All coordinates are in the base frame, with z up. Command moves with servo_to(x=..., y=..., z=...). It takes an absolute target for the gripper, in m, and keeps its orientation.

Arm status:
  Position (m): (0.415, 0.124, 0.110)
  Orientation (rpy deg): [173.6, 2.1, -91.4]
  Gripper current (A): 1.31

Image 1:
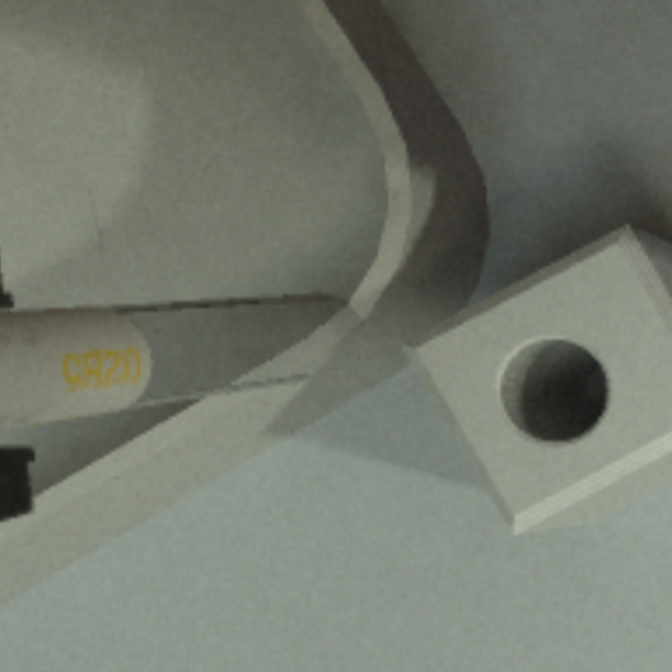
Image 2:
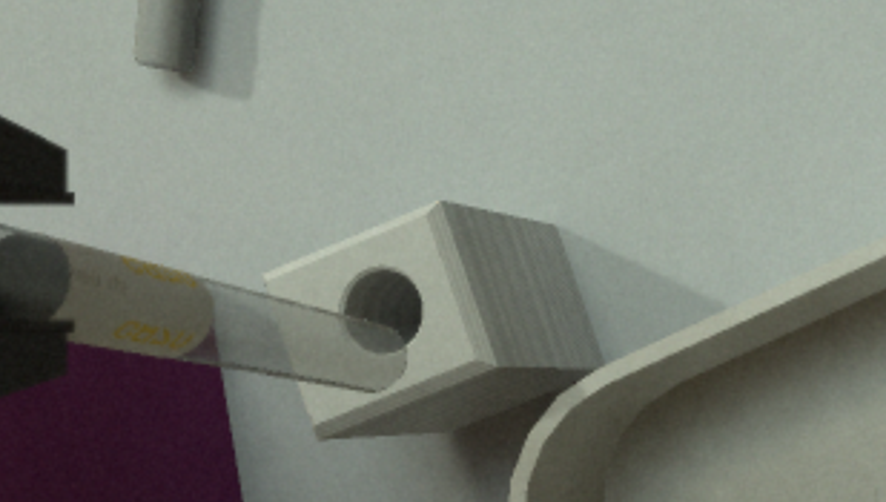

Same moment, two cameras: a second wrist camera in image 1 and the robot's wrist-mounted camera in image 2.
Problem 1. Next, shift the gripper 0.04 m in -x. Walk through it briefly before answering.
Now at (0.415, 0.124, 0.110)
Move by (-0.040, 0.000, 0.000)
x: 0.415 - 0.040 = 0.375
y: 0.124 + 0.000 = 0.124
z: 0.110 + 0.000 = 0.110
Final answer: servo_to(x=0.375, y=0.124, z=0.110)
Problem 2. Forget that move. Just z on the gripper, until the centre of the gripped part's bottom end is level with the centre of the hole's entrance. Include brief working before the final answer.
Now at (0.415, 0.124, 0.110)
Move by (0.000, 0.000, -0.021)
x: 0.415 + 0.000 = 0.415
y: 0.124 + 0.000 = 0.124
z: 0.110 - 0.021 = 0.089
Final answer: servo_to(x=0.415, y=0.124, z=0.089)
